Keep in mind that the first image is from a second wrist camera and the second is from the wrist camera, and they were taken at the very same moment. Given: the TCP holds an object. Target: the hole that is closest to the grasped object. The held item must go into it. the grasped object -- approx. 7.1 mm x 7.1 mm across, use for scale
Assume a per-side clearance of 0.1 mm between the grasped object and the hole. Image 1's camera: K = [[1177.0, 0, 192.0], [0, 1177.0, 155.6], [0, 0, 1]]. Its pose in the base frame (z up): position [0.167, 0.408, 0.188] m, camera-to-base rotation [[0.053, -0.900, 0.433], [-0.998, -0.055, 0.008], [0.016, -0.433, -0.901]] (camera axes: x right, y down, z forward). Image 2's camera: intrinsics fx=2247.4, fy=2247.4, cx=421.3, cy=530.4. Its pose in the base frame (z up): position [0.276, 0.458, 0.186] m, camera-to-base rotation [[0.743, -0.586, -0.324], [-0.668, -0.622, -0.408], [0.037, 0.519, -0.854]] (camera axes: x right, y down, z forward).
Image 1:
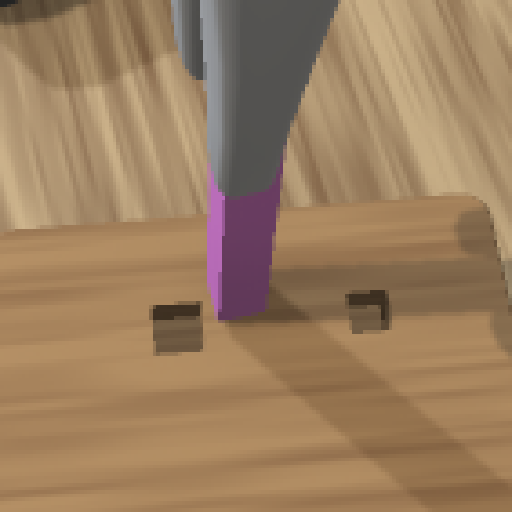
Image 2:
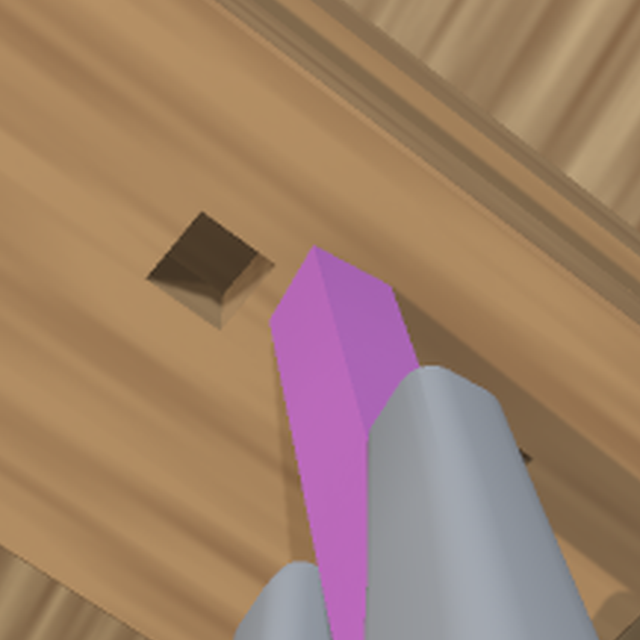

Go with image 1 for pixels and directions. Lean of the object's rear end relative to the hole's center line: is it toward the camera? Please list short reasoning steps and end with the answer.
If it were straight, the object would be seen about 19° from end-on
It's seen about 27° from end-on
Its rear end leans 27 - 19 = 8° away from the camera, so its tip points toward the camera
Answer: no
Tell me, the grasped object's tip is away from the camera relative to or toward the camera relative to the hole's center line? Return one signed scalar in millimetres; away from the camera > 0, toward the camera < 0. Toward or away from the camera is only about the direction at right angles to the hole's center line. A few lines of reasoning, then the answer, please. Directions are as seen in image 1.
Image 1: tip at (235, 295), hole at (177, 328)
Image 2: tip at (330, 303), hole at (211, 271)
Let g be the gap along the axis, d the offset away from image 1's camera, and s the offset to the right in image 1
s ≈ 7.9 mm
In image 1 it looks 4.9 mm out along the axis: 0.3 g + 0.95 d - 0.07 s = 4.9
In image 2 it looks 1.4 mm out along the axis: 0.42 g - 0.67 d + 0.61 s = 1.4
Solving: g = 0.7 mm, d = 5.5 mm
Answer: +5.5
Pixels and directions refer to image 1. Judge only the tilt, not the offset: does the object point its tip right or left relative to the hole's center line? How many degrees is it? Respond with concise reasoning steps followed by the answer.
Tip at (235, 295)
20 mm back along its center line: (240, 225)
If it were straight, that would be at (243, 245)
The difference has a component of 3.8 px left
At about 7.66 px/mm, that's 3.8 / 7.66 = 0.5 mm
Its rear end leans asin(0.5 / 20) = 1° that way, so its tip points right
Answer: 1° right
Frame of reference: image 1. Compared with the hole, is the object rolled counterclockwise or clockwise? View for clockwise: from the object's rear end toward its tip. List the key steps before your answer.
Across its tip, its midline runs from (212, 300) to (259, 290)
Matched to the hole, that would run from (211, 297) to (259, 293)
So it's rolled about 8° counterclockwise
Answer: counterclockwise
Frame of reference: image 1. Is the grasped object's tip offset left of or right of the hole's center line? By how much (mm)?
7.9 mm right
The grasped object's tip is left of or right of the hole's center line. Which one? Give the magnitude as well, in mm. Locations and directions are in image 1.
7.9 mm right
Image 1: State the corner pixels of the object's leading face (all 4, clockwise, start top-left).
(206, 279), (252, 269), (265, 311), (218, 322)
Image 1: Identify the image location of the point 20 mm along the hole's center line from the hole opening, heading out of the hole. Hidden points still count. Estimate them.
(178, 281)
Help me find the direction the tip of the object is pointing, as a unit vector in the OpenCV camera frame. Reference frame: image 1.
[0.00, 0.56, 0.83]
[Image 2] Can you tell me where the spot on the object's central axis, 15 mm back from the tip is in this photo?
(348, 370)
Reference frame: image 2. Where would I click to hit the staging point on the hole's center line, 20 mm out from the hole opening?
(198, 390)
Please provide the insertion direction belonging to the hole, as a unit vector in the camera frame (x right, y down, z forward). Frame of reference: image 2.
[-0.04, -0.52, 0.85]
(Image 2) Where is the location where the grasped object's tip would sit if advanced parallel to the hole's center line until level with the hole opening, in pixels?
(330, 299)
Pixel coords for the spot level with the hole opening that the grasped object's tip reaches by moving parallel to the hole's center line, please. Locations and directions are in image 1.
(235, 297)
